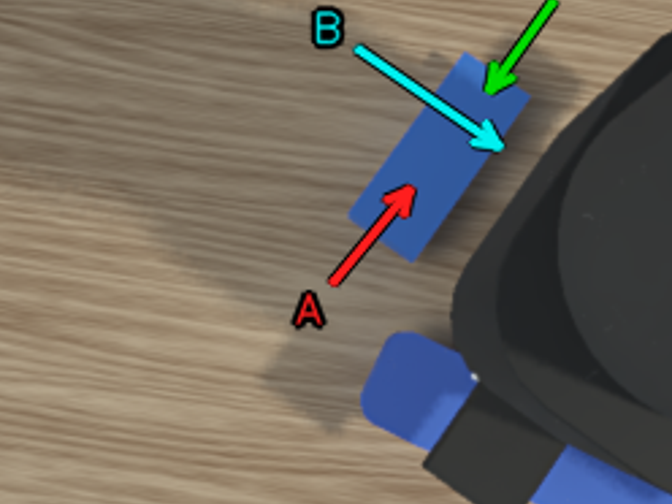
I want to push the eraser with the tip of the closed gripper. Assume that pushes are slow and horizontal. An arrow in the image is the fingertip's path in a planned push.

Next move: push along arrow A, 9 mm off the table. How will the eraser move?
It slides along with almost no turn.
